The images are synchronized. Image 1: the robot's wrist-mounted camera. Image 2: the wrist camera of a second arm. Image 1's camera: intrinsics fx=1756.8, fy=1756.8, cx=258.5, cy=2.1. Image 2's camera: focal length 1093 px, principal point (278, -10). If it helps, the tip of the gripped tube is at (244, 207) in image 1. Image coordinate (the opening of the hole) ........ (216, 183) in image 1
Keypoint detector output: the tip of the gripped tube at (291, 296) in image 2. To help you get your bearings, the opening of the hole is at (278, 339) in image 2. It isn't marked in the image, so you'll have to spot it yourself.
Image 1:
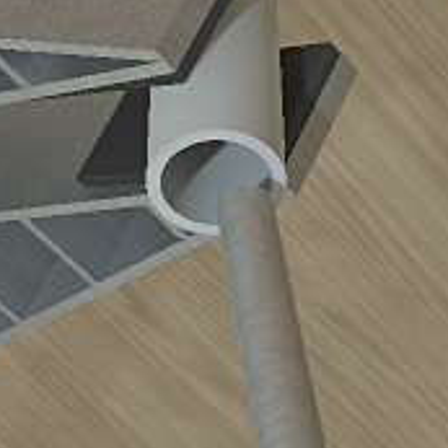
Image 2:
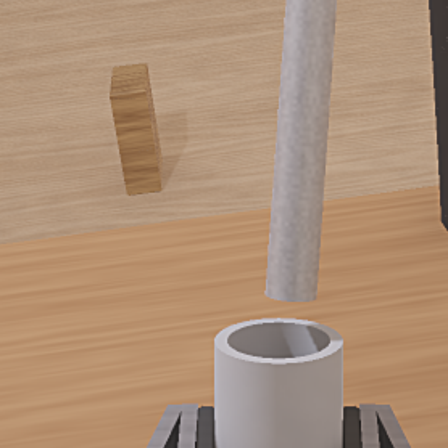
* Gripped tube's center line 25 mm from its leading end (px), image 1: (284, 411)
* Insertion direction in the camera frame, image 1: [-0.02, -0.58, 0.81]
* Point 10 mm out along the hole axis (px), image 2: (278, 244)
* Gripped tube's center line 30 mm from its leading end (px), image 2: (310, 15)
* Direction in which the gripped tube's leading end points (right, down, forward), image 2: [-0.07, 1.00, -0.06]
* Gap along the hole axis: 4 mm
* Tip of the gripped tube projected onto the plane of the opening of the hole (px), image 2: (291, 331)
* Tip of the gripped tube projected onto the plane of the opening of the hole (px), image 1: (244, 180)
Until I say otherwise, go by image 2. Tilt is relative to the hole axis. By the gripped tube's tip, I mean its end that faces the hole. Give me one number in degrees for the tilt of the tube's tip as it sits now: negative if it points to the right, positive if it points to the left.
+4°
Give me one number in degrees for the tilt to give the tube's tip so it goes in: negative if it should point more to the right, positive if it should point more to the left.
-4°
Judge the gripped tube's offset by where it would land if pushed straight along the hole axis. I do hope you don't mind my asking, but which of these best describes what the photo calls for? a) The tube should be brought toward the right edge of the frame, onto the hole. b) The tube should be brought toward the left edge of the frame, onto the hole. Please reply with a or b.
b
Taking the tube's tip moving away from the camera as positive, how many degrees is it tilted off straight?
-5°
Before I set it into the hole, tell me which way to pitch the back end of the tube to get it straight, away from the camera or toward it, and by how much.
Toward the camera by 5°
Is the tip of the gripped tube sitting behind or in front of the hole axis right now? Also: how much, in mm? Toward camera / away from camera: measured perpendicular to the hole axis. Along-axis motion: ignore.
Behind, 2 mm
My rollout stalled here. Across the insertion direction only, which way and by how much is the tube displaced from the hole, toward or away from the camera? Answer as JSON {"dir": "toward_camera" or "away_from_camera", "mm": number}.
{"dir": "away_from_camera", "mm": 2}
